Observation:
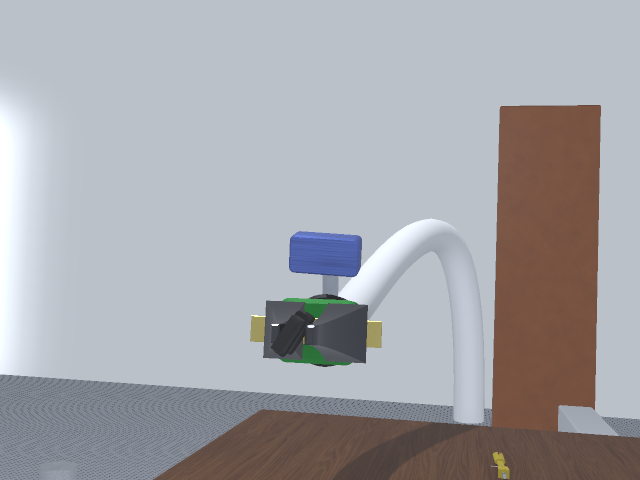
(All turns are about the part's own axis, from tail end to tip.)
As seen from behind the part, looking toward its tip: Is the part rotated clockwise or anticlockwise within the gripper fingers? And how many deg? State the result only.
31 degrees anticlockwise
